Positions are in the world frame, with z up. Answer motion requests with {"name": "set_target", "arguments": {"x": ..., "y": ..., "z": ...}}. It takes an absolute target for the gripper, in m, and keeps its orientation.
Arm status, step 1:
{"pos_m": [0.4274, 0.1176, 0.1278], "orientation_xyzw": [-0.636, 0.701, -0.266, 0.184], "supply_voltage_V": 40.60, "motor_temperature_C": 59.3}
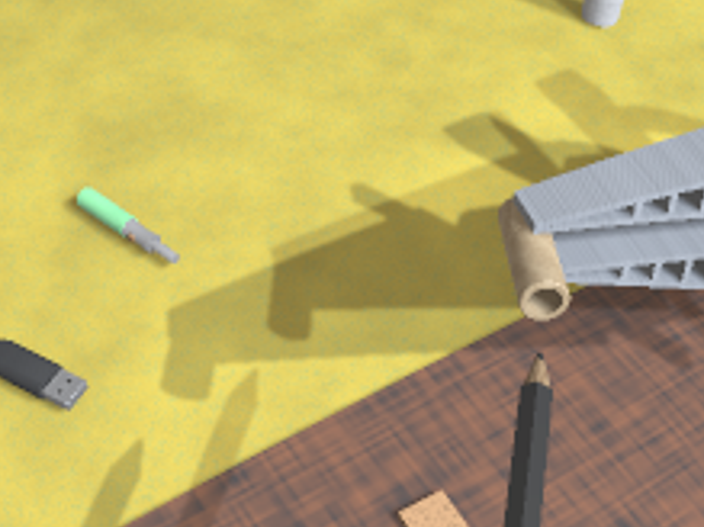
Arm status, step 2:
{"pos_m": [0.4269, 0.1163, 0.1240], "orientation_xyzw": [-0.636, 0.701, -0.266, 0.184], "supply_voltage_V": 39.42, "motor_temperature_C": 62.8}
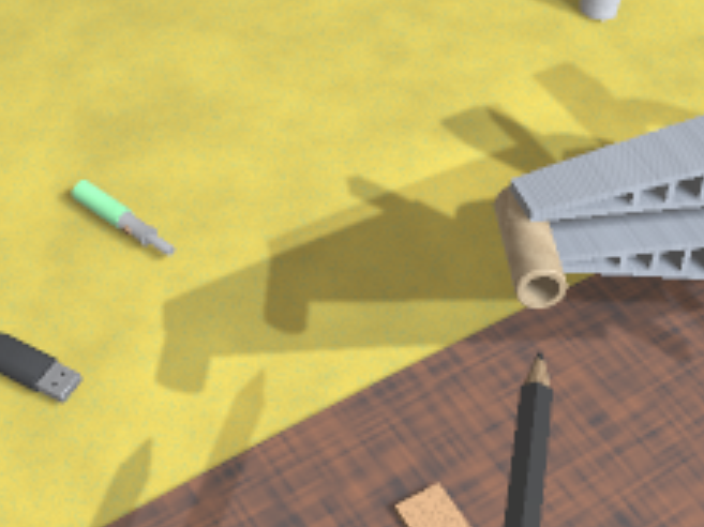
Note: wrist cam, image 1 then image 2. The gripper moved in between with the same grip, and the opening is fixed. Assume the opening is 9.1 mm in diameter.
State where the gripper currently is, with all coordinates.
[0.4269, 0.1163, 0.1240]

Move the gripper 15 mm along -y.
{"name": "set_target", "arguments": {"x": 0.4269, "y": 0.1013, "z": 0.1240}}
